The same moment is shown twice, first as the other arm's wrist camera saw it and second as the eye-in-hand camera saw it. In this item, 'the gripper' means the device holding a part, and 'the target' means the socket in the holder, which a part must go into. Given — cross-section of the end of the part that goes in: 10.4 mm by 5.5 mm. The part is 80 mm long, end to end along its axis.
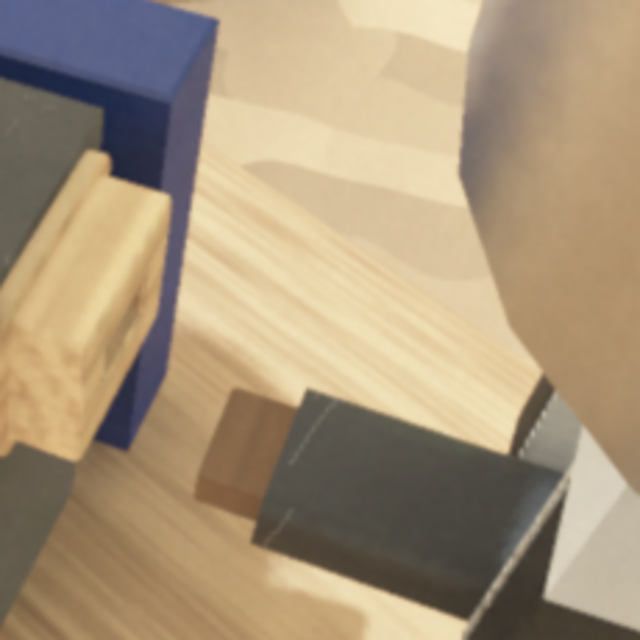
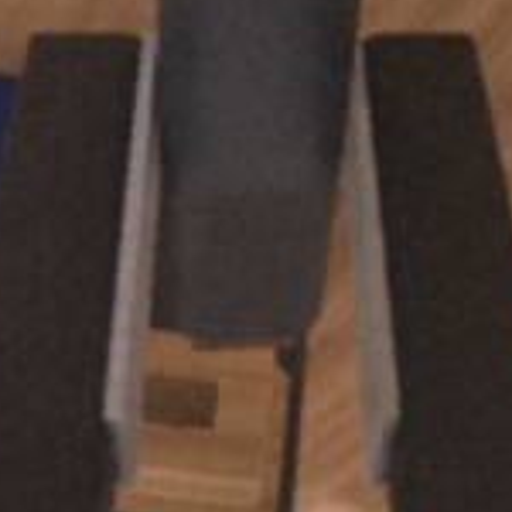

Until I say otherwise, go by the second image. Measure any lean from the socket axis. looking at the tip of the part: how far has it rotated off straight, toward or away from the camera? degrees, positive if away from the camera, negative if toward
-2°

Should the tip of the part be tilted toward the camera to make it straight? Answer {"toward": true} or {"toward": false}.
{"toward": false}

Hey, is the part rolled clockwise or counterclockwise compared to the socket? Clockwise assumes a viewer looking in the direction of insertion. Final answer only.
counterclockwise

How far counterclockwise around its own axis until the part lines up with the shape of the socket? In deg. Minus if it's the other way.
-11

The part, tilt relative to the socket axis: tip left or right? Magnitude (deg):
right, 1°

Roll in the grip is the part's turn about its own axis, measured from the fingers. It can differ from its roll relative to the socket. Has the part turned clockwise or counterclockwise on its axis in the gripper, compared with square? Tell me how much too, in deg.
counterclockwise, 5°

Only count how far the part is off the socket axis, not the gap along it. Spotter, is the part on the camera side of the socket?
No

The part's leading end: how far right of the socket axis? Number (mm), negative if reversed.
7.8

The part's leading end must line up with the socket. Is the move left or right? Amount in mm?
left, 7.8 mm

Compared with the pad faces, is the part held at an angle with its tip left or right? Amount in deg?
left, 2°

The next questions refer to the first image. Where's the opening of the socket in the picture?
(125, 330)

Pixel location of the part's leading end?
(212, 442)

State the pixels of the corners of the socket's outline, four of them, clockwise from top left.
(148, 271), (142, 314), (102, 390), (106, 347)

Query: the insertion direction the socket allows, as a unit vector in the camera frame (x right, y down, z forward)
[-0.91, -0.34, 0.24]

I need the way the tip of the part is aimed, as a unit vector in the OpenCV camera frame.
[-0.92, -0.34, 0.21]

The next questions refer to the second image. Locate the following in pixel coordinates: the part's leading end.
(241, 328)

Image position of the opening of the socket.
(166, 398)

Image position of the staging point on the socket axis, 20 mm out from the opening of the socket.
(165, 303)

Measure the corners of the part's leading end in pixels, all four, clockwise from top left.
(192, 310), (286, 305), (292, 346), (196, 352)

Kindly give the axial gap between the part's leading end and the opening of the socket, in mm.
12.3 mm

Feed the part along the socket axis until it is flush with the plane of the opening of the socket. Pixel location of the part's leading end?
(237, 384)

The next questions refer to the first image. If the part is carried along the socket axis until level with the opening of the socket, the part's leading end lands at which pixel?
(95, 401)
